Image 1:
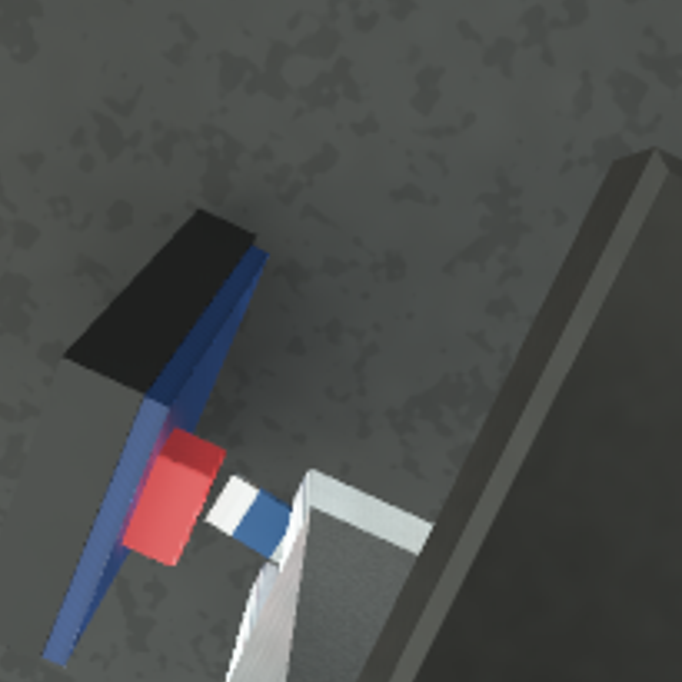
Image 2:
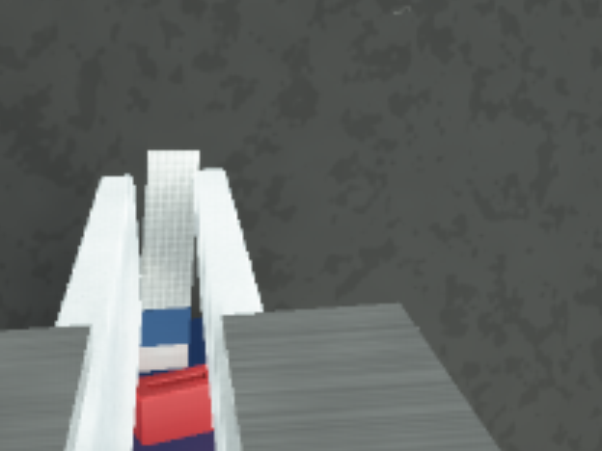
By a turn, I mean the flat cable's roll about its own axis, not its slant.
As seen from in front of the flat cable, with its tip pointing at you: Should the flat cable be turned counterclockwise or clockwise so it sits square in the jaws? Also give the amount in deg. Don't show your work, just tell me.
17.4 deg counterclockwise

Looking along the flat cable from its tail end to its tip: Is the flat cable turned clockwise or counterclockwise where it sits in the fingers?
Counterclockwise
